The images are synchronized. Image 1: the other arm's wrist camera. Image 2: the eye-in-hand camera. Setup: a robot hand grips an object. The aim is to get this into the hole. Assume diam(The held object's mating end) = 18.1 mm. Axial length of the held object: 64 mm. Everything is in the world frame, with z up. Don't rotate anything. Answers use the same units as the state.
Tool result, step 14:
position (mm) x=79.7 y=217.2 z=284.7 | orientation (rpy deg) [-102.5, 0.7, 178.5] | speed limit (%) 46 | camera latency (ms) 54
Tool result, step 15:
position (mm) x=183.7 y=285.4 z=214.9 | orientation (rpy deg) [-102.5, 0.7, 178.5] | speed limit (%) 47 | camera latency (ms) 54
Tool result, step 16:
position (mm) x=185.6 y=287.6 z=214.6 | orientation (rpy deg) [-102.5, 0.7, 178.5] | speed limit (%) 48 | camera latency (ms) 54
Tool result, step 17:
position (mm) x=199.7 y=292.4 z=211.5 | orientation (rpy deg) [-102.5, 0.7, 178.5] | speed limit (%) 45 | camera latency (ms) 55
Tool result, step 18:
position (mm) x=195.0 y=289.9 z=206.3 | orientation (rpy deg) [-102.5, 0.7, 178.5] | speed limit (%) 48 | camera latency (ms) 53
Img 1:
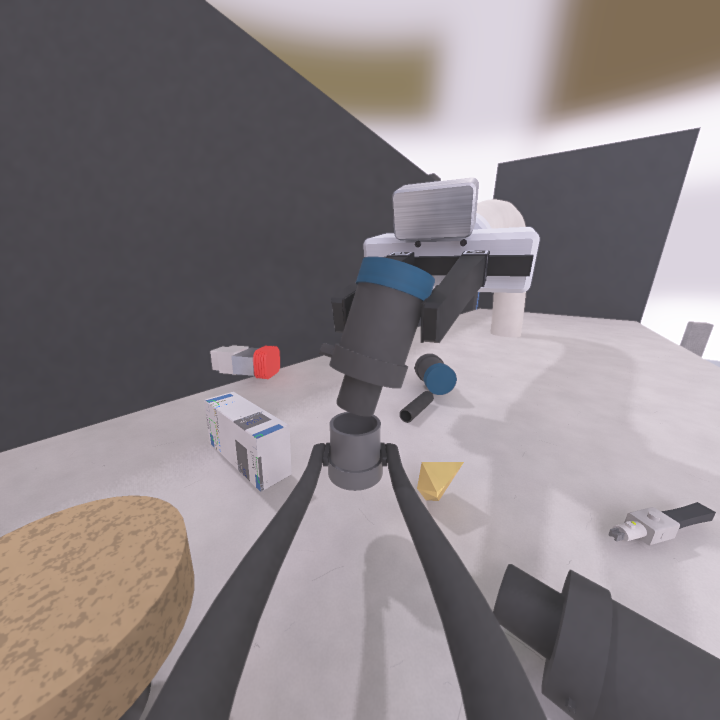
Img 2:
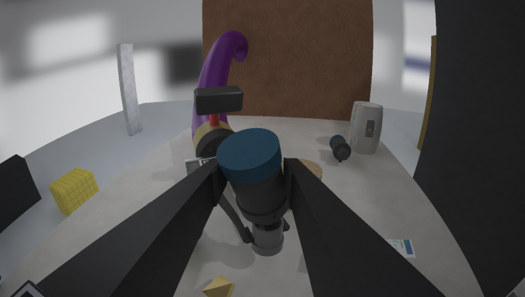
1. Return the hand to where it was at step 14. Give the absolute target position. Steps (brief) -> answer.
Now at x=195.0 y=289.9 z=206.3
Move by x=-115.3 y=-72.7 z=78.4
x: 195.0 - 115.3 = 79.7
y: 289.9 - 72.7 = 217.2
z: 206.3 + 78.4 = 284.7
Answer: x=79.7 y=217.2 z=284.7
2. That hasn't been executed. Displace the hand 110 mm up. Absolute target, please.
x=195.0 y=289.9 z=316.3
